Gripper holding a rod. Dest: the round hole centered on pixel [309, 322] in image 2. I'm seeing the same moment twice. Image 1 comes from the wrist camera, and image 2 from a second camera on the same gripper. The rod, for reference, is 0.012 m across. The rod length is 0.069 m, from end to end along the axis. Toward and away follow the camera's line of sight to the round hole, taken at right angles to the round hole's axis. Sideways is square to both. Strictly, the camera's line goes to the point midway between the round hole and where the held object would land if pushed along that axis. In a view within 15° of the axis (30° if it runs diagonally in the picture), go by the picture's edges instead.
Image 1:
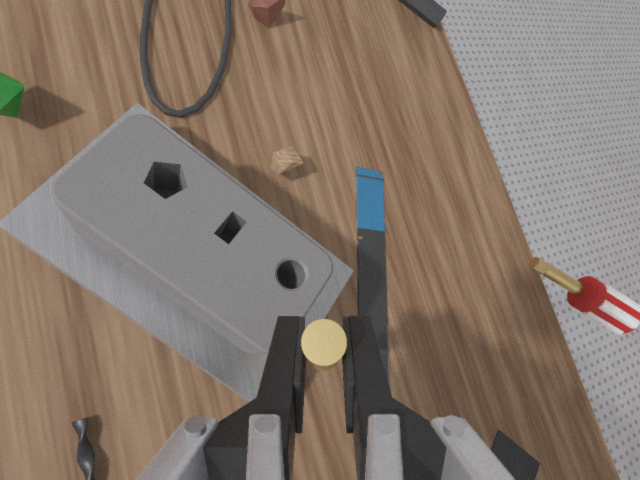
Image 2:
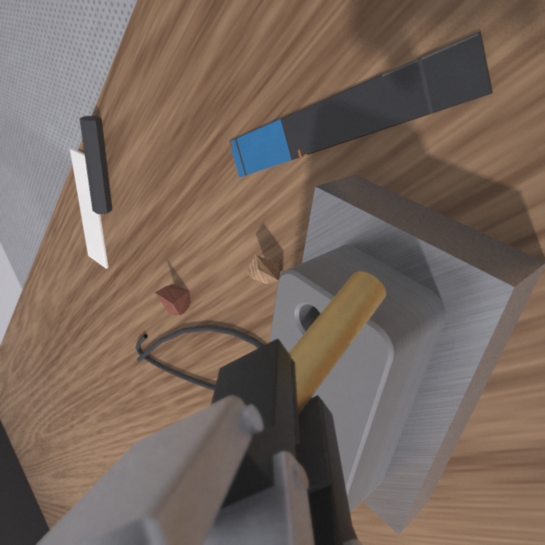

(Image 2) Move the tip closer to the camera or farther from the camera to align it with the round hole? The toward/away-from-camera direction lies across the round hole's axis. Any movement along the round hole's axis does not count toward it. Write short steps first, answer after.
Image 2: tip at [368, 286], round hole at [309, 322]
Image 1: tip at [324, 355], round hole at [291, 273]
Let g be the gap along the axis, d the offset away from image 2's camera, and s the offset downward in image 2
s ≈ -1.0 mm
In image 2 it looks -20.9 mm out along the axis: 0.77 g + 0.64 d = -20.9
In image 1 it looks 36.3 mm across the axis (down is positive): -0.96 d - 0.29 s = 36.3
Solving: g = 4.0 mm, d = -37.5 mm
So: Farther

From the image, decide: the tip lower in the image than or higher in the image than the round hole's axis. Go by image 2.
Higher

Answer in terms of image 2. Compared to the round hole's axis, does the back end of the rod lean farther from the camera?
Yes

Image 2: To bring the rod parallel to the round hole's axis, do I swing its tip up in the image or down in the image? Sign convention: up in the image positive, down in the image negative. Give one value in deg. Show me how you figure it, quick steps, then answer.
Tip at [368, 286]
30 mm back along its center line: [313, 356]
If it were straight, that would be at [300, 323]
The difference has a component of 36.3 px down in the image
At about 3.72 px/mm, that's 36.3 / 3.72 = 9.8 mm
Its back end leans asin(9.8 / 30) = 19° that way, so its tip points up in the image
So: -19
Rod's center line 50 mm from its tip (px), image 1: [324, 347]
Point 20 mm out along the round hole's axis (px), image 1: [306, 264]
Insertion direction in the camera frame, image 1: [-0.35, 0.27, 0.90]
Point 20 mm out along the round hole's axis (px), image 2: [270, 343]
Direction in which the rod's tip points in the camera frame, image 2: [0.60, -0.63, 0.49]
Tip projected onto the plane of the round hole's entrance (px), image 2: [375, 282]
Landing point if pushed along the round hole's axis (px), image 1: [320, 356]

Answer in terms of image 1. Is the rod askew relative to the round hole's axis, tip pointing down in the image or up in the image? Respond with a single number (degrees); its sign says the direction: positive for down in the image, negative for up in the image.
9

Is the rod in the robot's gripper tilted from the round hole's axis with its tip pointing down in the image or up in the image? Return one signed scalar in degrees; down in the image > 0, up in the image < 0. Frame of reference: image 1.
9
